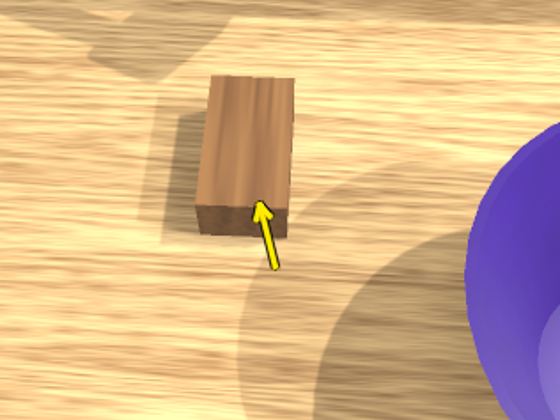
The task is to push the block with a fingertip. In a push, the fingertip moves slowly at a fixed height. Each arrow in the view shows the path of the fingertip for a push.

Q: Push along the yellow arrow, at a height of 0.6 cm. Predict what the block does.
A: It slides along with almost no turn.
